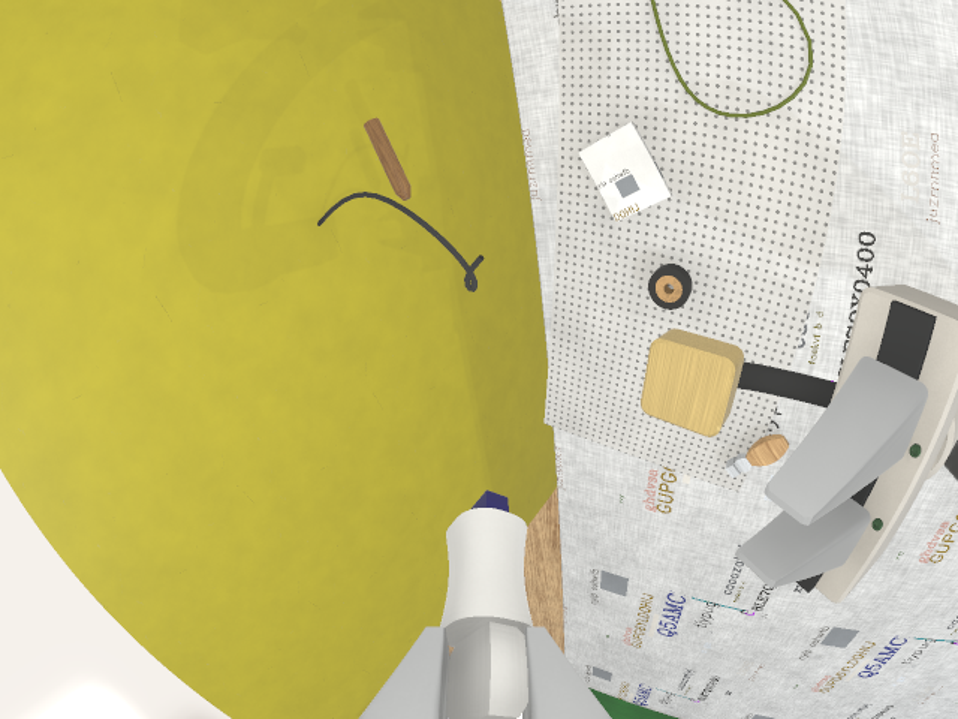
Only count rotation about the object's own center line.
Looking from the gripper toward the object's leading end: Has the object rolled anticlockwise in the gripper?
no

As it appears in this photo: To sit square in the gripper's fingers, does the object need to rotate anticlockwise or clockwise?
anticlockwise

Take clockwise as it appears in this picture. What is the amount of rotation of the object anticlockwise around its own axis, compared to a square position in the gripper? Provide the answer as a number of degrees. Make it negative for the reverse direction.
-28

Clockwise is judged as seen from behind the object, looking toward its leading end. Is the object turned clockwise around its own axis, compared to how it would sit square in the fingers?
yes
